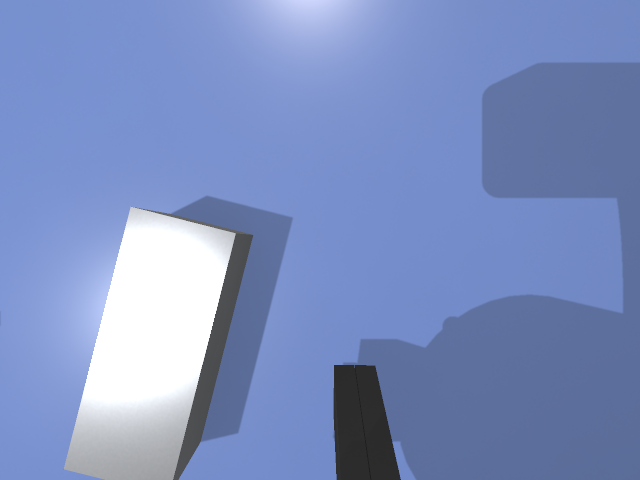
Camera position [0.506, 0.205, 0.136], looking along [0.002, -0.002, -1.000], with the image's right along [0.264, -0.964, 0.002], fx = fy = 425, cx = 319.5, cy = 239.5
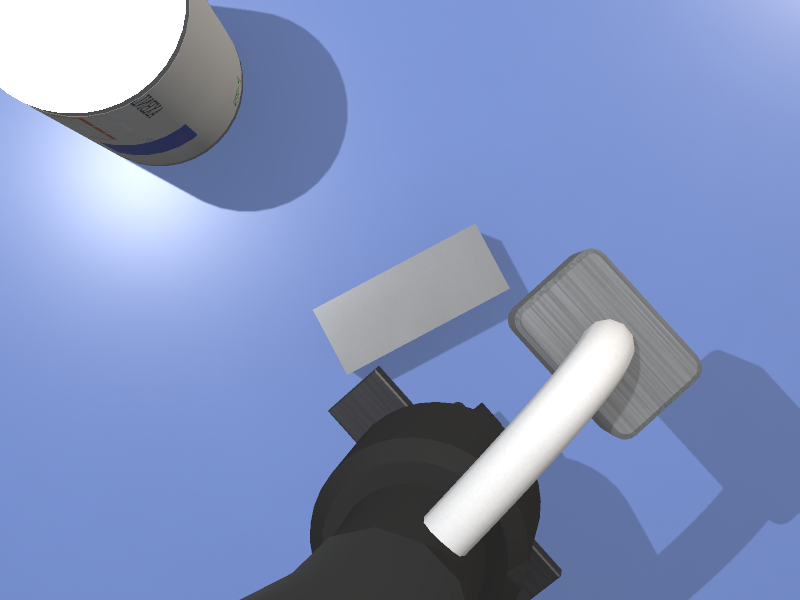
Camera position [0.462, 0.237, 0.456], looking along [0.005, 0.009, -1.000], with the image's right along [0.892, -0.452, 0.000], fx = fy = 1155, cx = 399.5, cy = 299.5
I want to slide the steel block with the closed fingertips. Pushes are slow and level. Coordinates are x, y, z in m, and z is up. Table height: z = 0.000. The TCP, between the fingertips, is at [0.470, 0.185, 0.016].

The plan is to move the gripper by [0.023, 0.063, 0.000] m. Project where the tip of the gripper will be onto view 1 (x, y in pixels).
[158, 246]

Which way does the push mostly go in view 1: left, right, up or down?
left

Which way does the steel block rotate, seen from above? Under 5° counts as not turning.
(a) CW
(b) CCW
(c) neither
b
